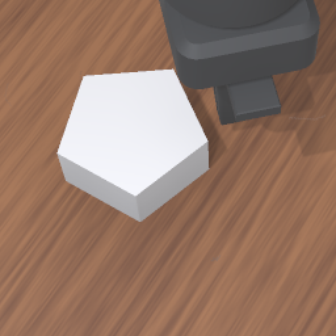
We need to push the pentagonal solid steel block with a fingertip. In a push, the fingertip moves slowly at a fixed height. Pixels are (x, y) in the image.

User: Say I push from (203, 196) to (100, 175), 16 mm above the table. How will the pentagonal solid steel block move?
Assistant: It slides, and turns clockwise by about 40° (seen from above).
